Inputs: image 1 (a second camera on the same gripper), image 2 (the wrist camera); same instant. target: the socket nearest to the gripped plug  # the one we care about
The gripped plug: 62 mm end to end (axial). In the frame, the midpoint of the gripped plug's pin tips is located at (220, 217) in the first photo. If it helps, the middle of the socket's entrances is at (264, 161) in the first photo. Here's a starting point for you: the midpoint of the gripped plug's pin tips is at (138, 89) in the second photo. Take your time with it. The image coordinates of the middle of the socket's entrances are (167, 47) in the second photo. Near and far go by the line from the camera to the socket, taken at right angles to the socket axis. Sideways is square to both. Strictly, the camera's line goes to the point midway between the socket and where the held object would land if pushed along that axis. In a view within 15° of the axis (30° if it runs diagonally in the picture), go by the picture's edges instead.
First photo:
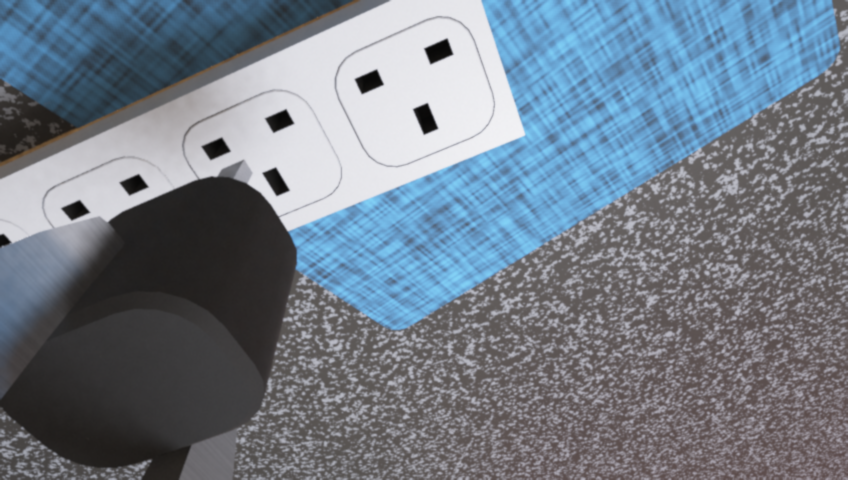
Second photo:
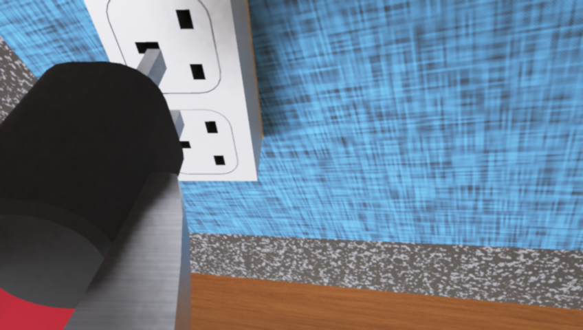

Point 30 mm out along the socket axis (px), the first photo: (243, 205)
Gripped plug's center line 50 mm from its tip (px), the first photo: (150, 347)
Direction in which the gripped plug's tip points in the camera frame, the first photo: [-0.07, -0.51, 0.86]
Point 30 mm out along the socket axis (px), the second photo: (144, 94)
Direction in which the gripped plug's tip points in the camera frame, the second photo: [0.03, -0.73, 0.69]
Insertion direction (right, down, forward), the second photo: [0.03, -0.73, 0.69]
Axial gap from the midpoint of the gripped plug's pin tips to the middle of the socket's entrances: 0.035 m
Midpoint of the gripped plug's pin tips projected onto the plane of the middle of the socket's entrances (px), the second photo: (166, 35)
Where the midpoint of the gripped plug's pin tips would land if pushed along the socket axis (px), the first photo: (248, 165)
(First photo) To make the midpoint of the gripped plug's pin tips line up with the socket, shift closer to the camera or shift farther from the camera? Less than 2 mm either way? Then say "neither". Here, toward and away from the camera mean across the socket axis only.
Closer
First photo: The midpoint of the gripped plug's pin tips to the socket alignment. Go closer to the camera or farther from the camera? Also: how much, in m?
Closer, 0.003 m
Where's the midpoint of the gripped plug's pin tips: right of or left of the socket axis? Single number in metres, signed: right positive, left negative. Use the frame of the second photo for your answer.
-0.002
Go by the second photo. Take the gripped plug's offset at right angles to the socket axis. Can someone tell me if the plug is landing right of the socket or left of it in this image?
It's landing left of it.
